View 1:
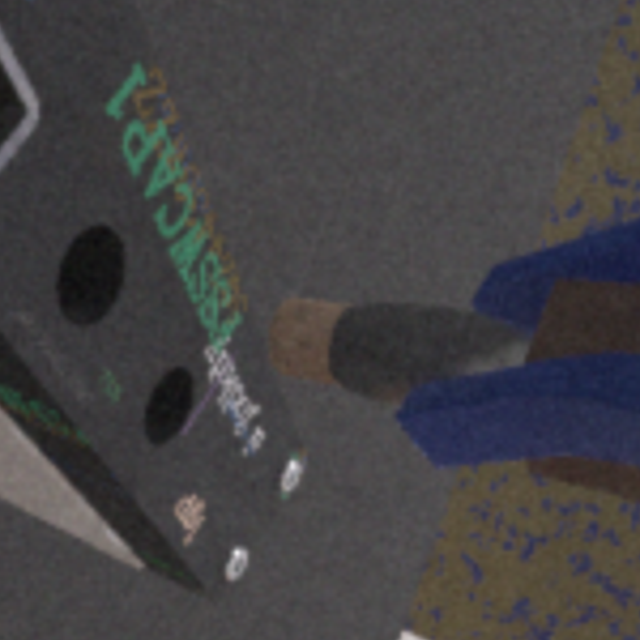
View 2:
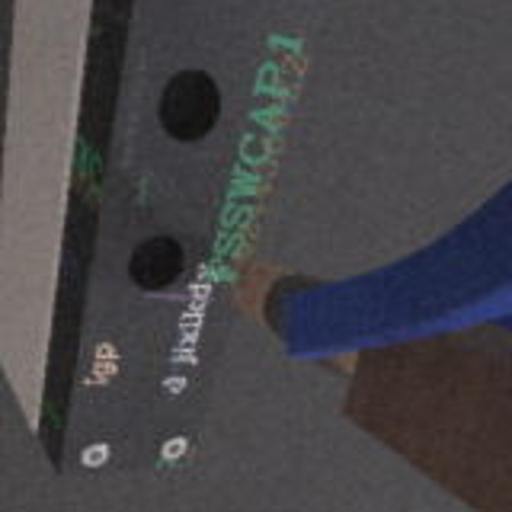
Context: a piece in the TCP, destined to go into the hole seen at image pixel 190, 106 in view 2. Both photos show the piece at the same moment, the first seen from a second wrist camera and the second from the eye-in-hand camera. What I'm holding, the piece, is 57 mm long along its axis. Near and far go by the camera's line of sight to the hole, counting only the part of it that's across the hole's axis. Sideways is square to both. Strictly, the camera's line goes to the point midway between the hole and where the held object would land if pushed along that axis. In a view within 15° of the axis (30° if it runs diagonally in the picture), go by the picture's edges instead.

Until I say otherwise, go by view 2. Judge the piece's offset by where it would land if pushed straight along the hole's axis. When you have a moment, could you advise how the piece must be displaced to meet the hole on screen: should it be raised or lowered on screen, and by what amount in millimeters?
Raised, 12.2 mm
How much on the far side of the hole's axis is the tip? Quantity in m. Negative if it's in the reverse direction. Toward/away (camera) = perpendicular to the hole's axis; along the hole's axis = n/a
0.0214
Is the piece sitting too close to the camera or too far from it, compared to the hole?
Too far
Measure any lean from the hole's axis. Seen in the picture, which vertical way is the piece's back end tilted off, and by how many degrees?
Up, 11°
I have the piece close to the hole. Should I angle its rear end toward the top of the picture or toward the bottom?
Bottom
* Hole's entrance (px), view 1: (92, 276)
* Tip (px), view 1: (287, 336)
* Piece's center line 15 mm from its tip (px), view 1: (410, 357)
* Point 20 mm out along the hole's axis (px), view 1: (281, 353)
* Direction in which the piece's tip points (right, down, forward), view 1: [-0.88, -0.24, 0.42]
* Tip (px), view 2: (254, 285)
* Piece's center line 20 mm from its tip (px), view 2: (342, 332)
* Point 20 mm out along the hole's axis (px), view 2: (261, 162)
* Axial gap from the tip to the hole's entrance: 0.0081 m
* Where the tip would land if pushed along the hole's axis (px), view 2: (230, 261)
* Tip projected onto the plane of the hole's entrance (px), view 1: (226, 311)
